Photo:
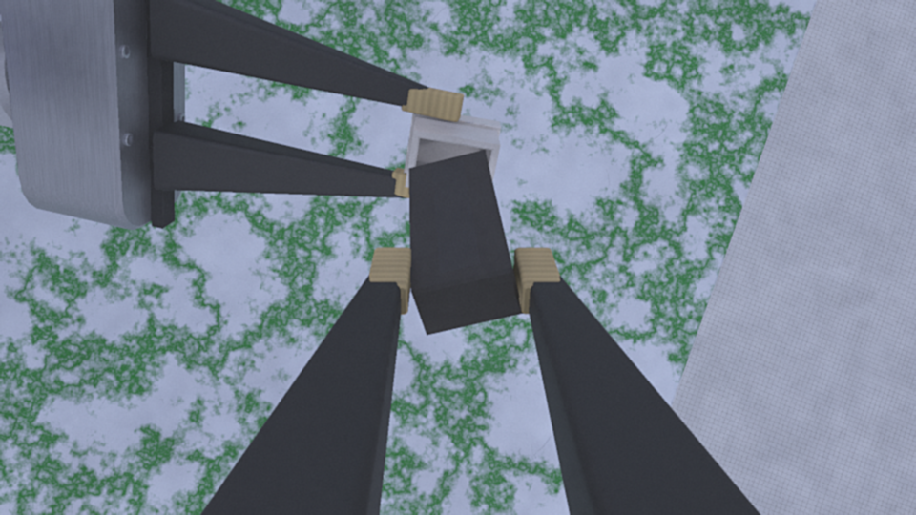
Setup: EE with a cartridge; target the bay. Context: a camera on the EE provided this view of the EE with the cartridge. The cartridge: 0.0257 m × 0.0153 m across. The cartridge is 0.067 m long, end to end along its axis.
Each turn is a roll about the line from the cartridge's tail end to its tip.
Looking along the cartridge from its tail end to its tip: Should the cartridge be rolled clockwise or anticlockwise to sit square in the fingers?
clockwise
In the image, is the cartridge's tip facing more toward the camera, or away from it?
away
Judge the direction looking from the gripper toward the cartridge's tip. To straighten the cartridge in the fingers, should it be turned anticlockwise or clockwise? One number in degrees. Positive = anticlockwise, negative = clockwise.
-14
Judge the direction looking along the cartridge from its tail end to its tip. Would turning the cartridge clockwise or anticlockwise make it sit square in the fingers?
clockwise
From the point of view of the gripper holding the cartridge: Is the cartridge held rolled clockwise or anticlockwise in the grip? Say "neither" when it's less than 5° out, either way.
anticlockwise
